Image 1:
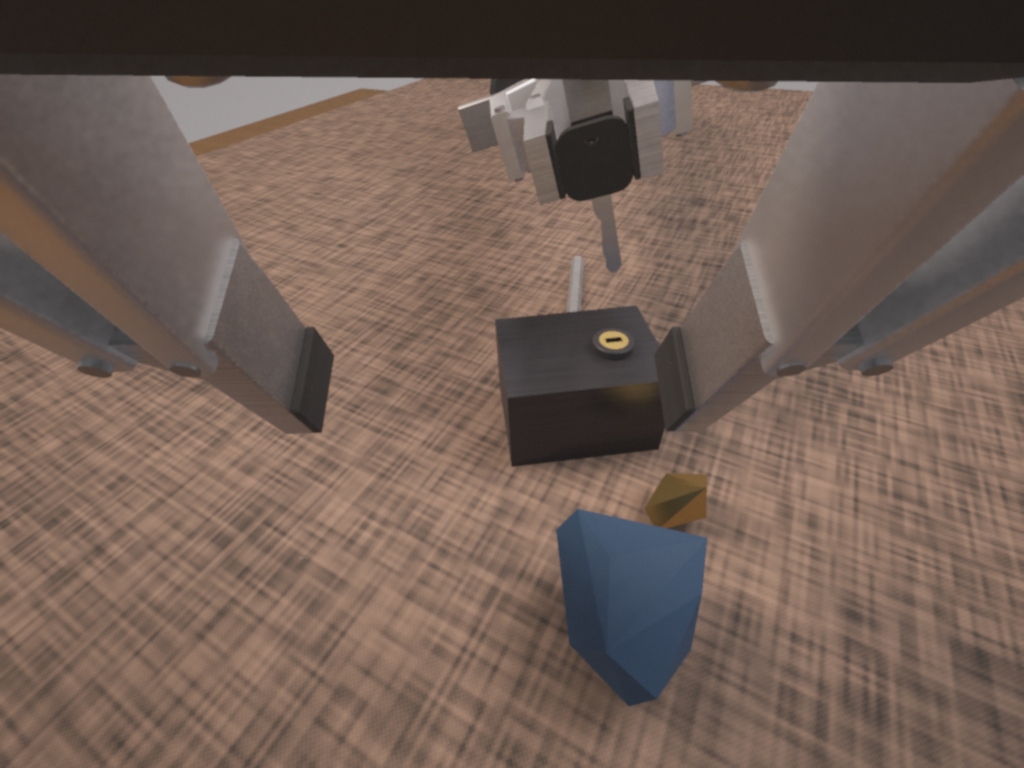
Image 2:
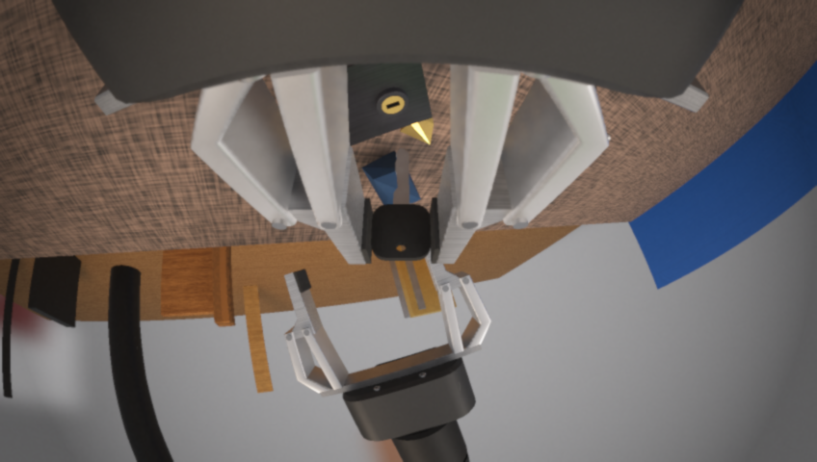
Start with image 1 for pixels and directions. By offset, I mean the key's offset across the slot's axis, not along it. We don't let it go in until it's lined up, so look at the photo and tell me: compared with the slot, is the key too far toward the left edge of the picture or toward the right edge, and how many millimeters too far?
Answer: Toward the left edge, 4 mm

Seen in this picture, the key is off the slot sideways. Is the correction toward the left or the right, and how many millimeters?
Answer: Toward the right, 4 mm

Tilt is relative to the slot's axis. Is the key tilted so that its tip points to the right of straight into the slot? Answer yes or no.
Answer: yes

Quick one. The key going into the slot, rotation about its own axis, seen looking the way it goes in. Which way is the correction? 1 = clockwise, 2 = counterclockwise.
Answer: 2
